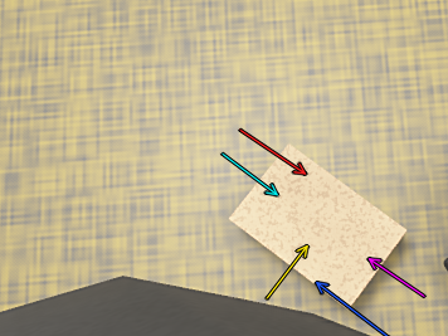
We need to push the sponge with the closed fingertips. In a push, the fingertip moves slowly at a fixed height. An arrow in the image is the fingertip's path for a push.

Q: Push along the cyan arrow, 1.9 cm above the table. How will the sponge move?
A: It slides along with almost no turn.
